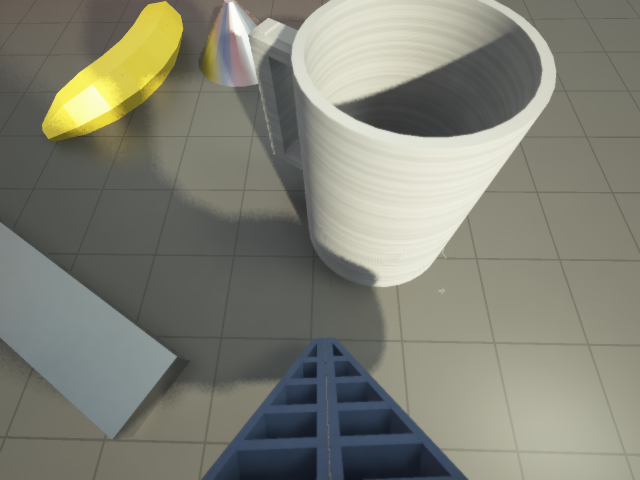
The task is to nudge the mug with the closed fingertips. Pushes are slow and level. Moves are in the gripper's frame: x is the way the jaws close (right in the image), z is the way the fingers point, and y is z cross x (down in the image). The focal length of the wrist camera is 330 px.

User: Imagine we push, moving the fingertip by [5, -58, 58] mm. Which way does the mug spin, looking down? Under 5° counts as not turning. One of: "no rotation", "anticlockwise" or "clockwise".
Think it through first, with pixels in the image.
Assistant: The push goes from [325, 353] to [328, 190].
In the image, it goes mostly up.
The center of mass is at [375, 167]. Projected to the push's height, it's at [368, 202].
The push's line passes left of the center of mass.
Pushing up, left of the center of mass, turns it clockwise.
Answer: clockwise
